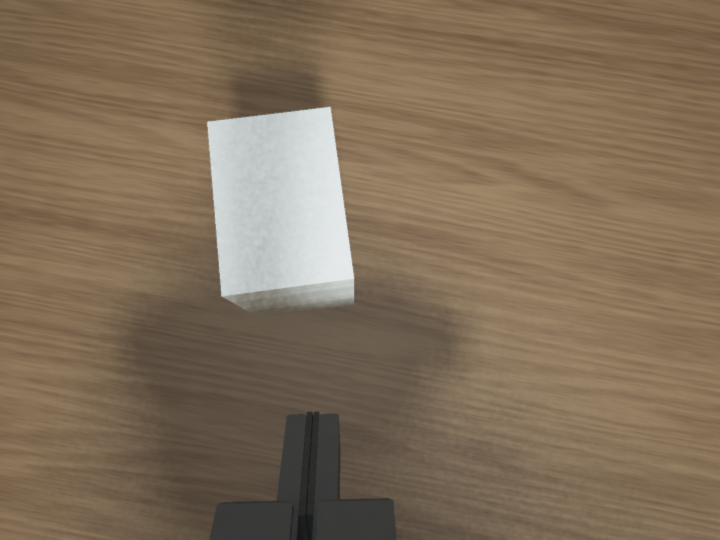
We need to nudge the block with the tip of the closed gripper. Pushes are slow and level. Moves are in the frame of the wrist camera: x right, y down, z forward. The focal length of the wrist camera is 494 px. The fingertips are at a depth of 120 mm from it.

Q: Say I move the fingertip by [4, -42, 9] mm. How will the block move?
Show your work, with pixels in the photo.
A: The push goes from [314, 428] to [334, 258].
In the photo, it goes mostly up.
The center of mass is at [290, 225]. Projected to the push's height, it's at [281, 205].
The push's line passes right of the center of mass.
Pushing up, right of the center of mass, turns it counterclockwise.
Answer: It slides, and turns counterclockwise by about 10° (seen from above).

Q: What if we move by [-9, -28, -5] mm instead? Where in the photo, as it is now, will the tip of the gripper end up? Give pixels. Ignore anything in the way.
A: [272, 316]

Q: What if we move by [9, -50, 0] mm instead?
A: [350, 223]

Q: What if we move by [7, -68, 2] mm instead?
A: [345, 150]

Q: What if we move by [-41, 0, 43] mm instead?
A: [202, 387]

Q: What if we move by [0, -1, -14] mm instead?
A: [308, 445]

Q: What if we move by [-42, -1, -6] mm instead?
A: [130, 434]
